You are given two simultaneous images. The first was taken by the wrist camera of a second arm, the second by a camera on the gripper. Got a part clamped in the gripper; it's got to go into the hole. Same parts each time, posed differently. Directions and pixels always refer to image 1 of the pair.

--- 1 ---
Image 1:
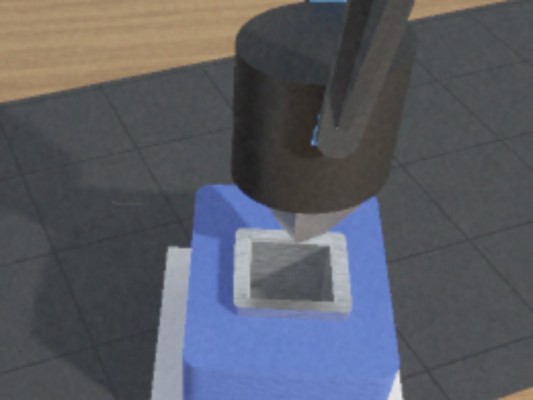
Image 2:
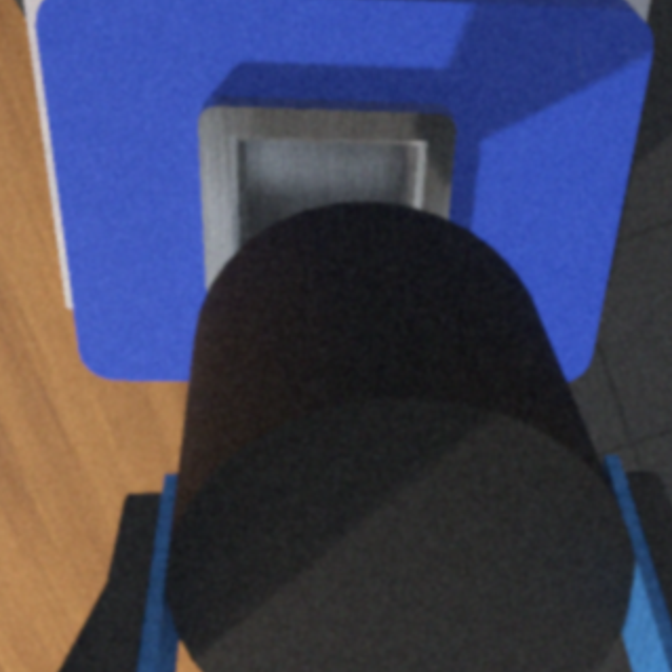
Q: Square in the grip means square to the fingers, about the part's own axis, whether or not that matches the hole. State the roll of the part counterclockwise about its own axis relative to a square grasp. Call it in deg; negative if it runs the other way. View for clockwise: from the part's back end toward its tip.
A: 27
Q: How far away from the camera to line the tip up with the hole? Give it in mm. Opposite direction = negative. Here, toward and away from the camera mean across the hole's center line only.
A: -5.1
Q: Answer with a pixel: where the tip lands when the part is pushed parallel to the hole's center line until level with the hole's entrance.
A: (297,258)
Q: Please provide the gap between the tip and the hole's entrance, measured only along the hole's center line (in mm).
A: 12.3 mm

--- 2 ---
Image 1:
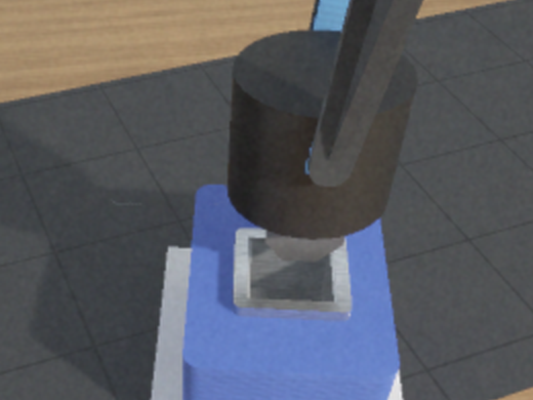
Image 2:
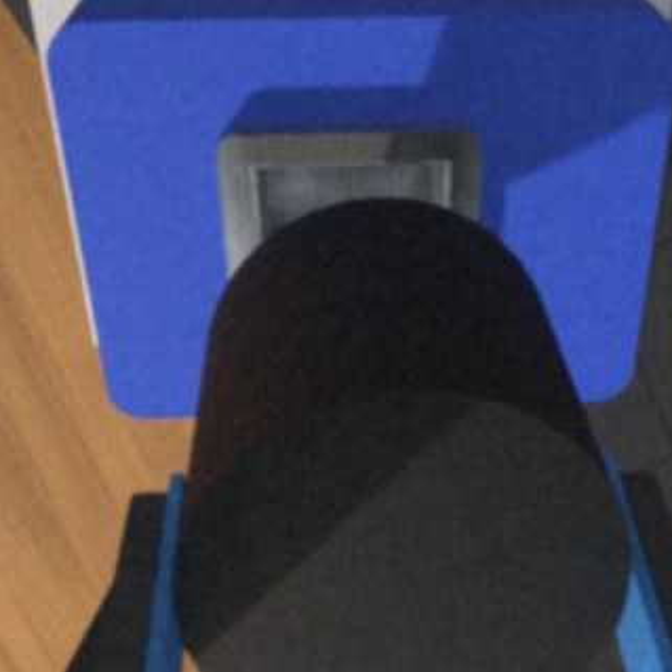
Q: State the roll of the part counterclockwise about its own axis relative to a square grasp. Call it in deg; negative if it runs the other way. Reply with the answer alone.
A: 0
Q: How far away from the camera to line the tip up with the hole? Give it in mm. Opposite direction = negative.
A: -2.4
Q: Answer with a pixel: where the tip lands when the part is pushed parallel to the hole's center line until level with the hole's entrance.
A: (296,263)
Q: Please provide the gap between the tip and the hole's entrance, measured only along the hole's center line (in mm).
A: 6.1 mm

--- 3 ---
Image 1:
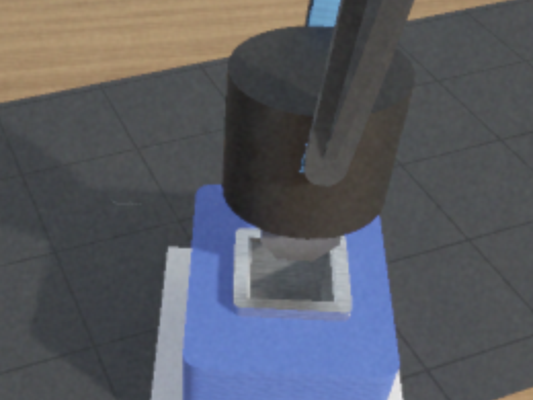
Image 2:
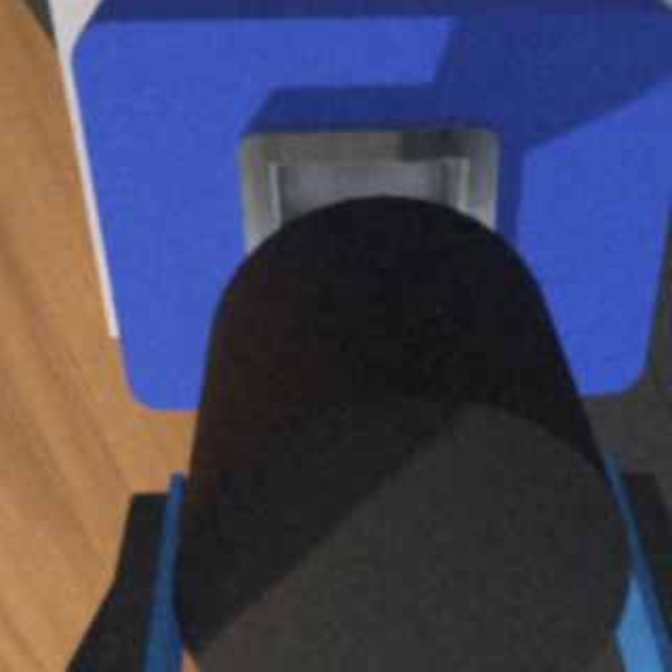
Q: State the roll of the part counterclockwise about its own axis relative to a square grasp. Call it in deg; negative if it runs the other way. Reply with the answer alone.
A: 0
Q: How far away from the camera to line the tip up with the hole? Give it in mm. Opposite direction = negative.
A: 0.0
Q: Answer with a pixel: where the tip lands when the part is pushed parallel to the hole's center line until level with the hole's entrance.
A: (291,268)
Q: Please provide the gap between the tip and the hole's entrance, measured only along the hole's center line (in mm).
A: 8.4 mm
